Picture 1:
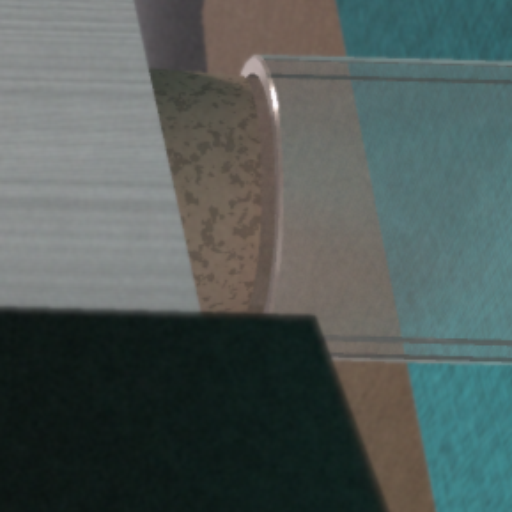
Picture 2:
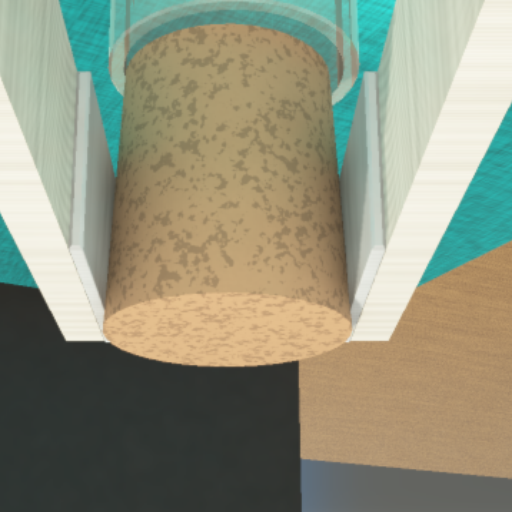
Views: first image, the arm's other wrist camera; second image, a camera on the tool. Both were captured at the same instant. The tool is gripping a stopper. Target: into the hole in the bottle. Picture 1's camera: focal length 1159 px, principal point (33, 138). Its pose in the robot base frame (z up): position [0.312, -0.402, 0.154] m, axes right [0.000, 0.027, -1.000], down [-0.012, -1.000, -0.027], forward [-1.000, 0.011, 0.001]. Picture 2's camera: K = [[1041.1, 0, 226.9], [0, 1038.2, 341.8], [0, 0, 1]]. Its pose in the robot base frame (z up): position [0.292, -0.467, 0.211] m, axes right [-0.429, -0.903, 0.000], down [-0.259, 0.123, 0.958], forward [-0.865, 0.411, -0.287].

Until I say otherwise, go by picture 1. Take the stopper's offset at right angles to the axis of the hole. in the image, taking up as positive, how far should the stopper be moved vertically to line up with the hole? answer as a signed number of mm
-0.9 mm
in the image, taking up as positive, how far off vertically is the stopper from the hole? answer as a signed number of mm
+0.9 mm
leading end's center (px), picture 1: (237, 197)
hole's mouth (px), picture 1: (247, 205)
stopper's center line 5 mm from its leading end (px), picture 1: (197, 196)
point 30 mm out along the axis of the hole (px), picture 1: (10, 198)
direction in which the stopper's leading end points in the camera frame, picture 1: [1.00, 0.03, 0.00]
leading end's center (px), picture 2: (227, 82)
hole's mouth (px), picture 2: (233, 74)
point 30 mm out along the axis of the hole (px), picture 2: (234, 258)
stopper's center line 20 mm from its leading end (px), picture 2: (227, 203)
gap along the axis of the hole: 1.4 mm
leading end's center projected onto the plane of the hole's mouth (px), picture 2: (227, 74)
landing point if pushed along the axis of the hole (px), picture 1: (248, 198)
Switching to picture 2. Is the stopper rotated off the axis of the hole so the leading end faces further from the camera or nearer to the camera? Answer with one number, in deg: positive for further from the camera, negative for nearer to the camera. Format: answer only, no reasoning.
0
